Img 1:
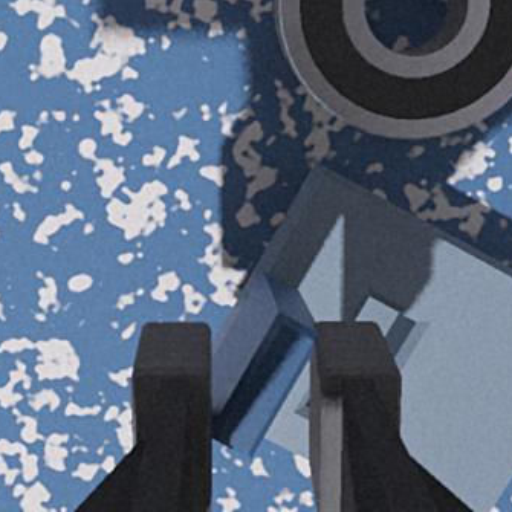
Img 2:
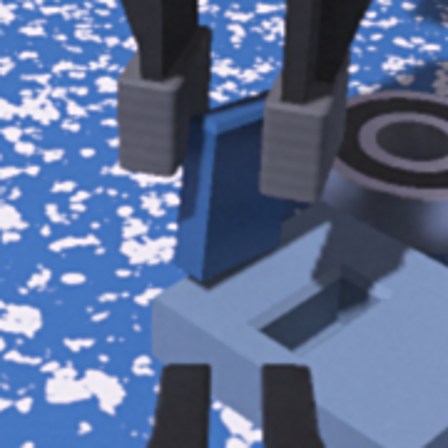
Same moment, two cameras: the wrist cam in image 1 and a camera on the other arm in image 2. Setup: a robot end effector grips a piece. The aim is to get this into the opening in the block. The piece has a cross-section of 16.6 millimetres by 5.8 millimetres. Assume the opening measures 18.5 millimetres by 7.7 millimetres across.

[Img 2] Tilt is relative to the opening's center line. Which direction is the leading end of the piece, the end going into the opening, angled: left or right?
left

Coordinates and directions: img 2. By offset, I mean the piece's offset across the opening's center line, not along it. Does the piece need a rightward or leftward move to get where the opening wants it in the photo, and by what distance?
Rightward, 14 mm

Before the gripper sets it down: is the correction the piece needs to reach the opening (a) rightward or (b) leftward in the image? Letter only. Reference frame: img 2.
a

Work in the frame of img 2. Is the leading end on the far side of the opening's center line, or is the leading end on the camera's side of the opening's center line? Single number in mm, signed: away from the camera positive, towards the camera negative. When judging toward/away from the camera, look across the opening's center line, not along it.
9

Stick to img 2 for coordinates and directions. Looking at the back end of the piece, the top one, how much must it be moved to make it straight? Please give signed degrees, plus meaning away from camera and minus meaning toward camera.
-4.9°

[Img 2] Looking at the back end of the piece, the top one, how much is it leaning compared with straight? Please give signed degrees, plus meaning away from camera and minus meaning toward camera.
+4.9°

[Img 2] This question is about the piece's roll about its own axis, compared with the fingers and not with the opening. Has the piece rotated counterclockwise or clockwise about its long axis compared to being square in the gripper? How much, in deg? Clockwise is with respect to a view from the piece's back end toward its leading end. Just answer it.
30.0° clockwise
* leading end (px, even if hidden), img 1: (250, 330)
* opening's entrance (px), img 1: (361, 367)
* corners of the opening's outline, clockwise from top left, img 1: (371, 299), (418, 325), (352, 433), (305, 409)
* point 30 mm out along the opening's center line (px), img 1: (403, 473)
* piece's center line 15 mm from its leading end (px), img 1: (258, 362)
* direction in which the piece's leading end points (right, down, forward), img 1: [-0.01, -0.07, 1.00]
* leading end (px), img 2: (226, 259)
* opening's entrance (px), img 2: (321, 307)
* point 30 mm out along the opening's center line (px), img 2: (340, 126)
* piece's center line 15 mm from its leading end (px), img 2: (236, 170)
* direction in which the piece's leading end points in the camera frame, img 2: [-0.10, 0.88, 0.46]
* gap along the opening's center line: 1 mm
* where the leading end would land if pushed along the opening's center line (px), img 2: (226, 264)
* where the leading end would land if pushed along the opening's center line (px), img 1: (250, 328)
